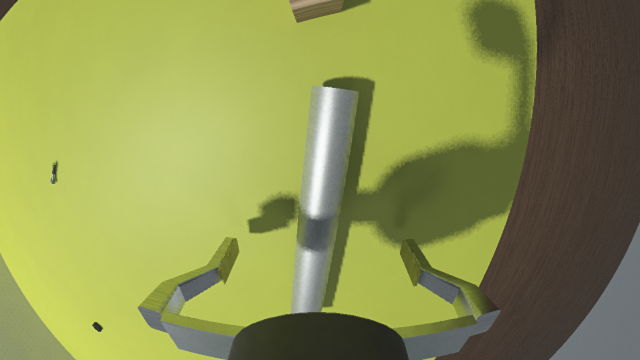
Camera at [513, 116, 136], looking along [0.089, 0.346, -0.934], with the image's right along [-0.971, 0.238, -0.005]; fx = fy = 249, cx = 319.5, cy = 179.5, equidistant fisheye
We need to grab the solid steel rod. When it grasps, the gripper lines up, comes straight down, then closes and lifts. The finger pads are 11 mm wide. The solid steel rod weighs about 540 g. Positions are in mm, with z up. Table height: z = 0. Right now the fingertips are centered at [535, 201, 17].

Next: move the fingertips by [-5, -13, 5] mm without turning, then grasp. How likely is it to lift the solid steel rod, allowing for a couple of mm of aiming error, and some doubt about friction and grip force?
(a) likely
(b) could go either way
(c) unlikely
c
